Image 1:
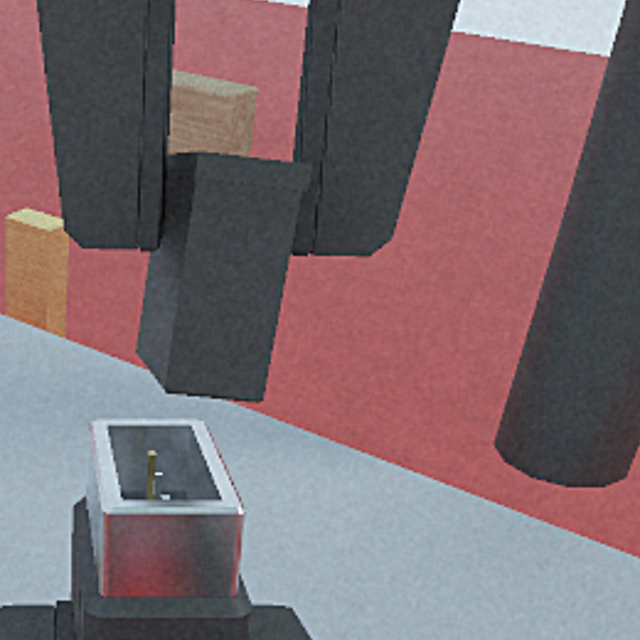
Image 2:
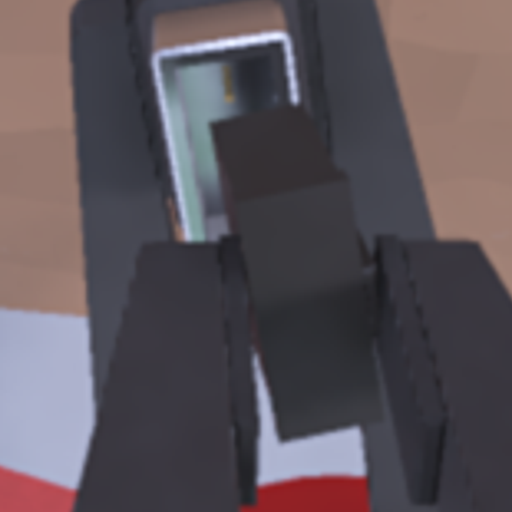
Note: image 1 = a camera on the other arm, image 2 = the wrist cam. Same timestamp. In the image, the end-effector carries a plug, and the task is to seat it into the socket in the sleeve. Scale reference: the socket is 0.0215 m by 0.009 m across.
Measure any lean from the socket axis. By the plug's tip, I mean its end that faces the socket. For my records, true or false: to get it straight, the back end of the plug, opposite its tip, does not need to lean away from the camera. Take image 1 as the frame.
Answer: True
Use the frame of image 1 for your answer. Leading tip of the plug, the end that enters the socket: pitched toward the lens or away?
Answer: Toward the lens
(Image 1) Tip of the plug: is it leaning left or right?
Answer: Left.
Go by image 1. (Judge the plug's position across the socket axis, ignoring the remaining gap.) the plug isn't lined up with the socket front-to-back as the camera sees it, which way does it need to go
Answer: back, away from the camera
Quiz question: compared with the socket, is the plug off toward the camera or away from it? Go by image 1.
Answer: Toward it
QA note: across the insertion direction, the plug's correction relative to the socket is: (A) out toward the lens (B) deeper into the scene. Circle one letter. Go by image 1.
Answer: B
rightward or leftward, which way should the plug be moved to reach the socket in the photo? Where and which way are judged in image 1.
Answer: leftward
